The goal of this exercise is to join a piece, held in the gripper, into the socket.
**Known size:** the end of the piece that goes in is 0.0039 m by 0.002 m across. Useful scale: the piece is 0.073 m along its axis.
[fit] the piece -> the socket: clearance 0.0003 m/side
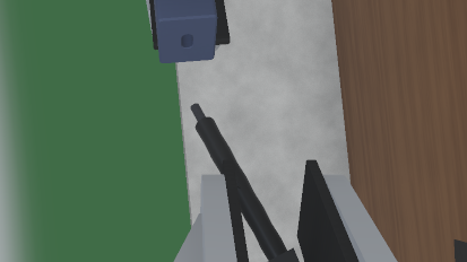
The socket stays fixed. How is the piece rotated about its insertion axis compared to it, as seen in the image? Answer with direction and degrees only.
counterclockwise 17 degrees
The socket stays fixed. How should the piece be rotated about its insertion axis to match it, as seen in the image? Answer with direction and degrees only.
clockwise 17 degrees
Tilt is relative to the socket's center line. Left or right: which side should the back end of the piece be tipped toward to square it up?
Left
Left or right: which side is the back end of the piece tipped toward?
Right
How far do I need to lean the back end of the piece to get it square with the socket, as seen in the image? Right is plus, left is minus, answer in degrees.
-20°
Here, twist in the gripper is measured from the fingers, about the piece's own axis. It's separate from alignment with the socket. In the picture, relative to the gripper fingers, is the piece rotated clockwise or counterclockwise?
It's rotated counterclockwise.
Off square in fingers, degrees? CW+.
-16°
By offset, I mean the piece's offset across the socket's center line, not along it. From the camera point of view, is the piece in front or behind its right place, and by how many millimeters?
Behind, 2.9 mm
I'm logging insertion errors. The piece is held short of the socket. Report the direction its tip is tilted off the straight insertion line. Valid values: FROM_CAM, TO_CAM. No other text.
TO_CAM
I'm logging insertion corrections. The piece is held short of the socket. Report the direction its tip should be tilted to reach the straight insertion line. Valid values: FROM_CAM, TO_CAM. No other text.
FROM_CAM
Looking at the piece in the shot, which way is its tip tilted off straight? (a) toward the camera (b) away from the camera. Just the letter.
a
